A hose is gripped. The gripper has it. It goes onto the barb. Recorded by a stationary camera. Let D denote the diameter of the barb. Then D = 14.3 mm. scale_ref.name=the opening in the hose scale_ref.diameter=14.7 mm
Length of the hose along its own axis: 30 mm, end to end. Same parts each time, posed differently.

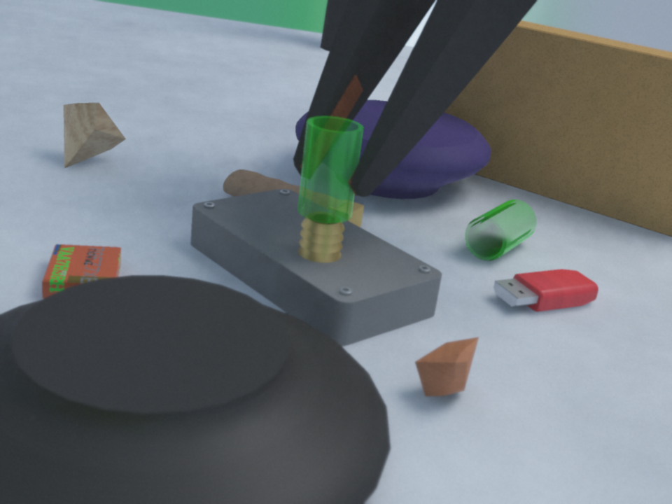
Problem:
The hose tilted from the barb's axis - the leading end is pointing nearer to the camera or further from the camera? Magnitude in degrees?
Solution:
0°

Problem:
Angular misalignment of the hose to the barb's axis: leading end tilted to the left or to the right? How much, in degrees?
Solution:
0°

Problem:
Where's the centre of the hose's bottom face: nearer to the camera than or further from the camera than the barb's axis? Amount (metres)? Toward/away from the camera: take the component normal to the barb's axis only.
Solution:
0.0000 m
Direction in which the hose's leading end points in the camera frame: [-0.12, 0.91, 0.40]

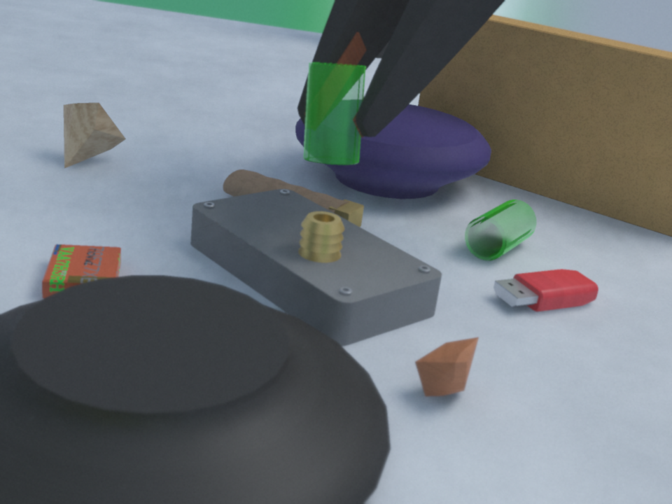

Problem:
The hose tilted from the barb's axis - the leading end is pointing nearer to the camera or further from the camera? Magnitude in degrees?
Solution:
10° nearer

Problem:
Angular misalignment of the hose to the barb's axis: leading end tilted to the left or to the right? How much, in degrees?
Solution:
3° right

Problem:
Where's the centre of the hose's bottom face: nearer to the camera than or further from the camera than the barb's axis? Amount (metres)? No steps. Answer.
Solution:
0.0000 m
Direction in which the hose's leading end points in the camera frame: [-0.07, 0.97, 0.23]

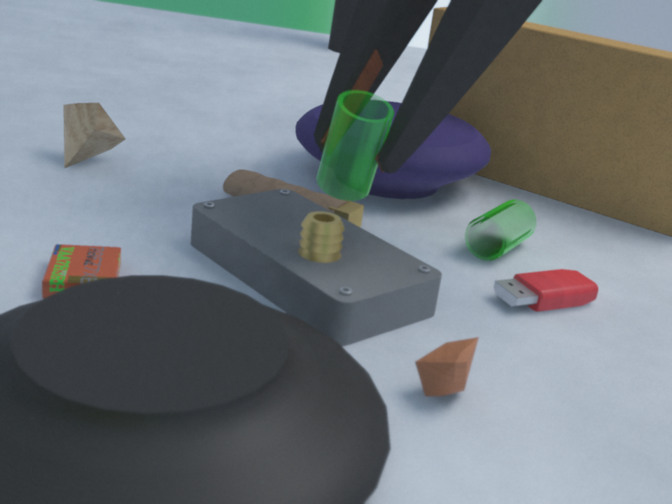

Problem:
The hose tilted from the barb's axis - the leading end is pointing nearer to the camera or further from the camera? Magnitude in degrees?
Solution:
16° further

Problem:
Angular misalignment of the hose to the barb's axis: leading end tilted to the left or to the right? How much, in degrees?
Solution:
7° left

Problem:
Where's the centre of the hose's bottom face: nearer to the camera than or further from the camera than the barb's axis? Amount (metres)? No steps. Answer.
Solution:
0.0029 m further
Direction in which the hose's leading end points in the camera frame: [-0.23, 0.74, 0.63]

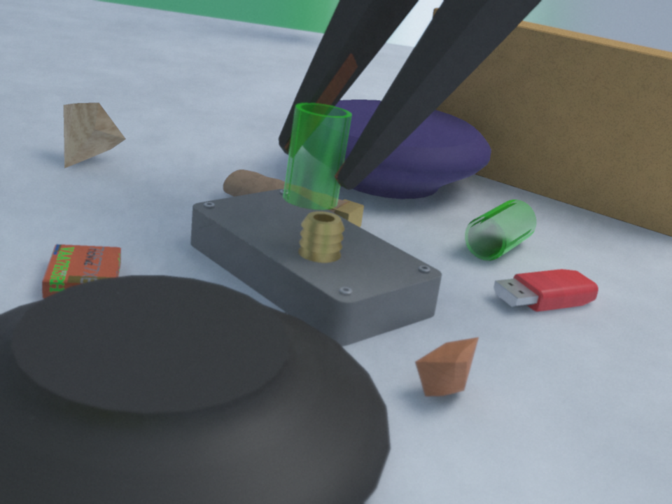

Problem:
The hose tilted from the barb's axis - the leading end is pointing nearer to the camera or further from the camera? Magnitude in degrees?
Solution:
3° nearer

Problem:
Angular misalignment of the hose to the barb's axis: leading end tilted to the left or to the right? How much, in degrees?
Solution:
2° left

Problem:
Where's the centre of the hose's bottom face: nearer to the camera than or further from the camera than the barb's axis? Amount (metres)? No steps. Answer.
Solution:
0.0007 m nearer
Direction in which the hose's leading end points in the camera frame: [-0.15, 0.92, 0.35]

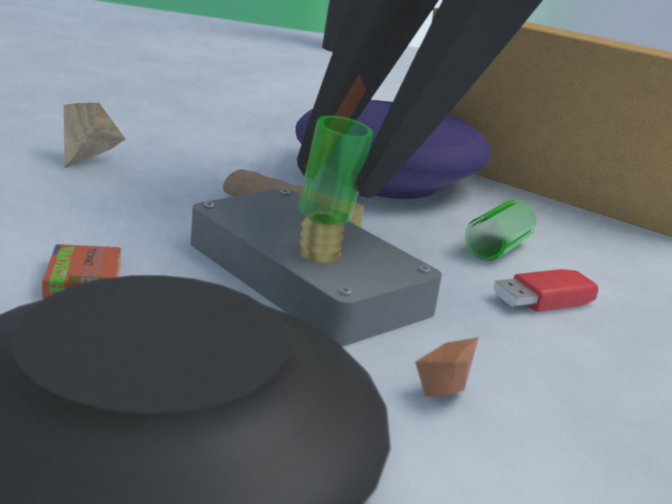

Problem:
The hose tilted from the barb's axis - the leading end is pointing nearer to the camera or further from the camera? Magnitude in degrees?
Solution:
3° further

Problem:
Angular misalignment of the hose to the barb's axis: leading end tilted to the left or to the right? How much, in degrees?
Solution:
6° left

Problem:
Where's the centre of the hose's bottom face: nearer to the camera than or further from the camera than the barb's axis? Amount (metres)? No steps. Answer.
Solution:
0.0001 m nearer
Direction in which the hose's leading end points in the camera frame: [-0.22, 0.87, 0.45]

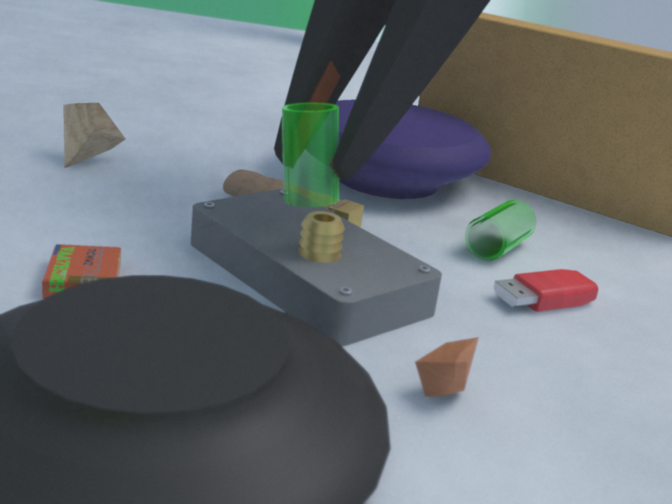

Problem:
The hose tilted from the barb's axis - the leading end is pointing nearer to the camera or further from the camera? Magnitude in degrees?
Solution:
5° nearer

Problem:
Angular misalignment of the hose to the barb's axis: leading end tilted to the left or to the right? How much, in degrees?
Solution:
7° right

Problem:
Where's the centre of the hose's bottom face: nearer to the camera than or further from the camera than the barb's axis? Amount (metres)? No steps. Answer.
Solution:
0.0022 m nearer
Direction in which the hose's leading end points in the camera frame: [0.01, 0.95, 0.31]

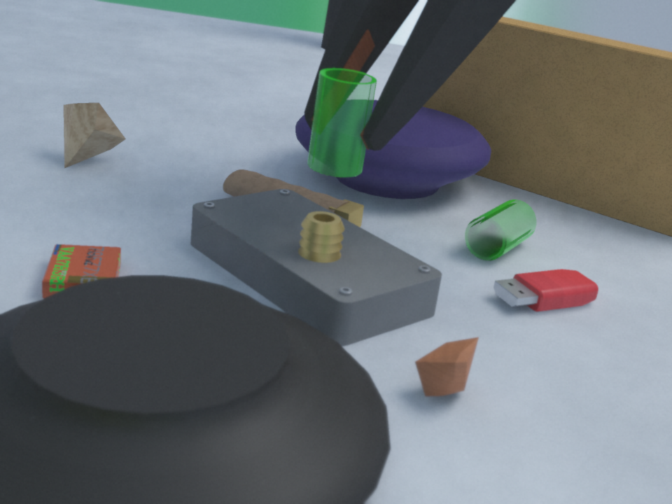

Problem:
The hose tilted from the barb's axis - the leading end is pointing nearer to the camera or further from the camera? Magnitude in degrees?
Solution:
1° further

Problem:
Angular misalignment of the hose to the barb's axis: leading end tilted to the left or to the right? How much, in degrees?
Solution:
2° left

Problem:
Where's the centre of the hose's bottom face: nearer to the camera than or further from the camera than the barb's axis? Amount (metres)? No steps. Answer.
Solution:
0.0023 m further
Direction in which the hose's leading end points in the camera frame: [-0.14, 0.90, 0.42]

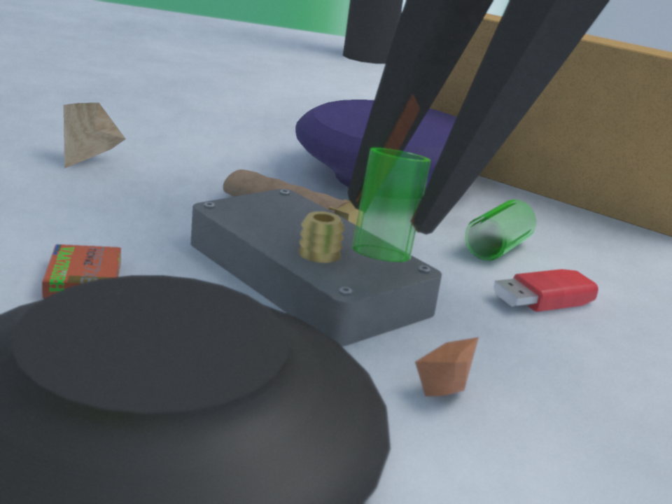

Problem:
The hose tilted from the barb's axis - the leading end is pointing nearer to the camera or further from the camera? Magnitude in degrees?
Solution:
10° nearer

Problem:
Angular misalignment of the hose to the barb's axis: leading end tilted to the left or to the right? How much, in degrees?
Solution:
3° left

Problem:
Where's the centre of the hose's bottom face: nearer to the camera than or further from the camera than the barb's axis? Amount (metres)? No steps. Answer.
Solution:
0.0265 m nearer
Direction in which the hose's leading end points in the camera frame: [-0.18, 0.96, 0.24]
